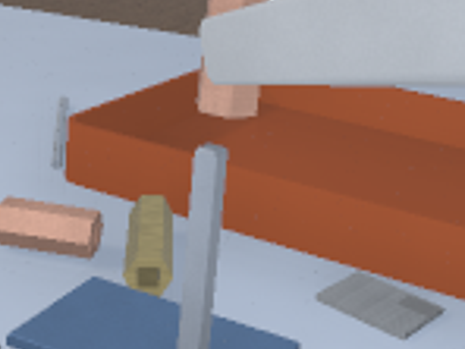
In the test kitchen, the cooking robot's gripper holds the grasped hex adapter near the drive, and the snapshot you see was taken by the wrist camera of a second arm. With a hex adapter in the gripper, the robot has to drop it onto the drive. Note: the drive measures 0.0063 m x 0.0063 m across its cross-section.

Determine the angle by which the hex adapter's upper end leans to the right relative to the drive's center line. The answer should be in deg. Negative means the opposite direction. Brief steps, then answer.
Bottom at (225, 110)
20 mm back along its center line: (235, 28)
If it were straight, that would be at (233, 28)
The difference has a component of 2.0 px to the right
At about 4.25 px/mm, that's 2.0 / 4.25 = 0.5 mm
Its upper end leans asin(0.5 / 20) = 1° that way, so its bottom points to the left
So: 1

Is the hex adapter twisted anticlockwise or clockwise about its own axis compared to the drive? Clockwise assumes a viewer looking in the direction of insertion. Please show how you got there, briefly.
Across its bottom, its midline runs from (200, 112) to (250, 108)
Matched to the drive, that would run from (212, 115) to (238, 104)
So it's rolled about 28° clockwise
So: Clockwise

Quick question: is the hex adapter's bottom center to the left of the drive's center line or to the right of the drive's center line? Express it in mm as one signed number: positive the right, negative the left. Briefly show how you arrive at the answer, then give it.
Bottom at (225, 110), drive at (211, 146)
Gap along the axis ≈ 10.3 mm
Pushed straight on, it lands at (222, 150)
Its miss has a component of 10.7 px to the right
Scale that way ≈ 4.11 px/mm
Offset = 10.7 / 4.11 = 2.6 mm
So: 2.6

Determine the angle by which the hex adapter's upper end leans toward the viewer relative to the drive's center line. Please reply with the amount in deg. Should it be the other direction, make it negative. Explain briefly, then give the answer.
If it were straight, the hex adapter would be seen about 73° from end-on
It's seen about 75° from end-on
Its upper end leans 75 - 73 = 2° away from the viewer, so its bottom points toward the viewer
So: -2
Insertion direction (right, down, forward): [-0.10, 0.97, 0.23]
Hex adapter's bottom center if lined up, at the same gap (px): (215, 106)
